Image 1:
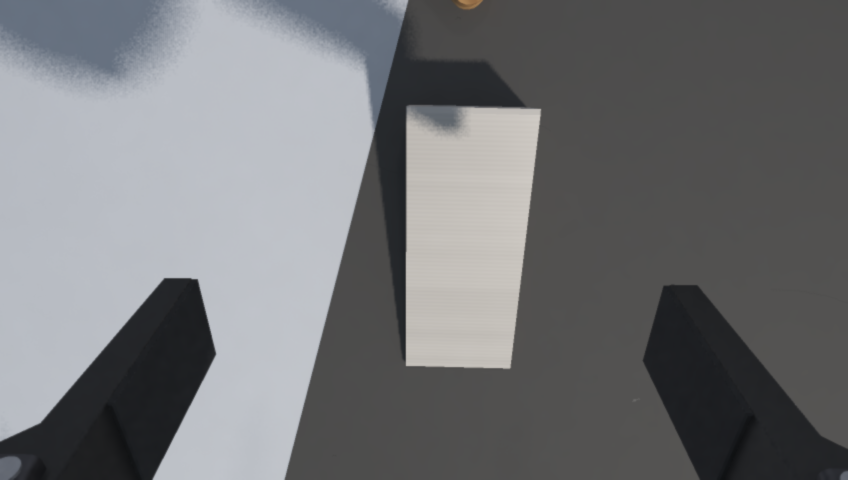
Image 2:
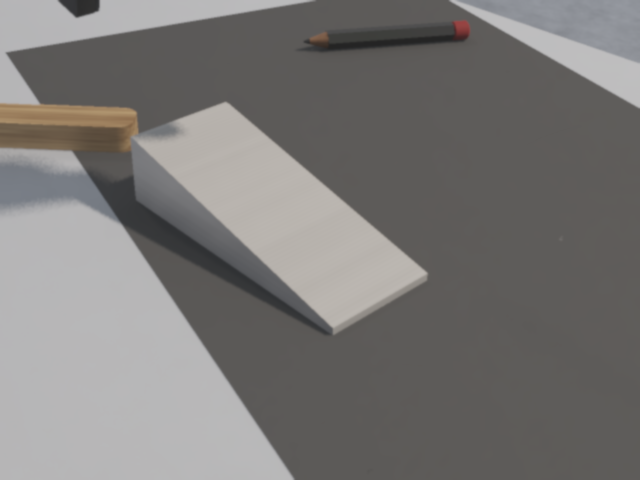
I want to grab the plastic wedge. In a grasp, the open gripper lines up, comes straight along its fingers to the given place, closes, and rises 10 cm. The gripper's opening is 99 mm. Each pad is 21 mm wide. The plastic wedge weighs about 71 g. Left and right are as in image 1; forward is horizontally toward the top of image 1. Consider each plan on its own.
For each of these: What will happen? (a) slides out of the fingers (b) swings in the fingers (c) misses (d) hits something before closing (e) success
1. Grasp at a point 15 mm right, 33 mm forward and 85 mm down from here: e
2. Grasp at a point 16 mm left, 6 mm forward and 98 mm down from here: d
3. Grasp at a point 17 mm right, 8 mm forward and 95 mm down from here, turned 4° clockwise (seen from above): e
